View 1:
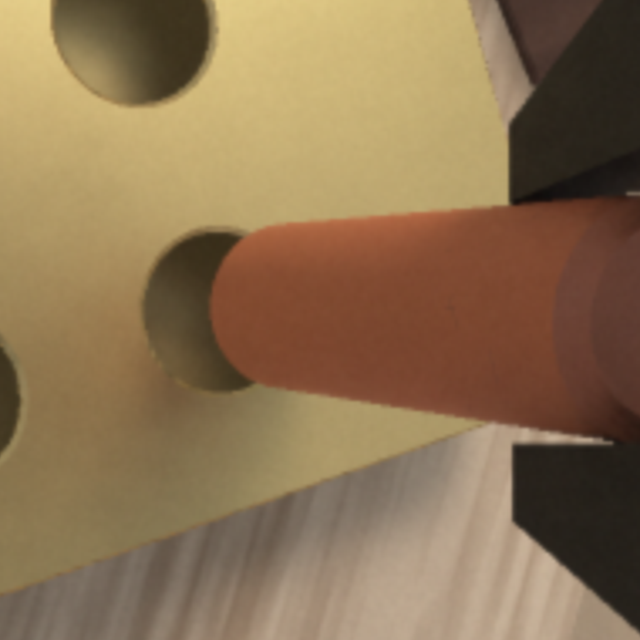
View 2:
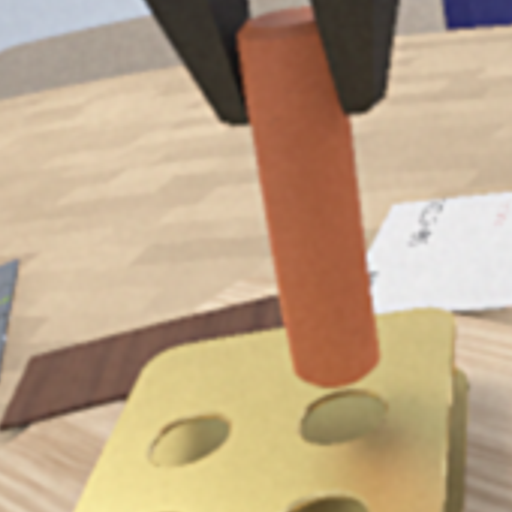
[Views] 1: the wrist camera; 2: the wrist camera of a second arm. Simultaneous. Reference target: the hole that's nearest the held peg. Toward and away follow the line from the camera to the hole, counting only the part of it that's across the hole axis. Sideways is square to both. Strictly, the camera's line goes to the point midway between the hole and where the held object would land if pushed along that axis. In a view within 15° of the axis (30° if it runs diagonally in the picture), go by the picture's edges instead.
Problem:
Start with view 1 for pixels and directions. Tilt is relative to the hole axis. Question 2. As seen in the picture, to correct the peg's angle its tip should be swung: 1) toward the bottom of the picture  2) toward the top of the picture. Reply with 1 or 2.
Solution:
1
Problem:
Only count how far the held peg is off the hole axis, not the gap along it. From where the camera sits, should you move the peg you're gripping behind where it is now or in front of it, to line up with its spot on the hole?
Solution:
In front
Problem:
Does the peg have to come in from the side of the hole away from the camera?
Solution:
Yes
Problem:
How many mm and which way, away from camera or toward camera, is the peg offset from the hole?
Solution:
4 mm away from the camera.
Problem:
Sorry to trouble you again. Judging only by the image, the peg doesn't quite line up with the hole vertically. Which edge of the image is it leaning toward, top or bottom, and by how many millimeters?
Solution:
Bottom, 1 mm
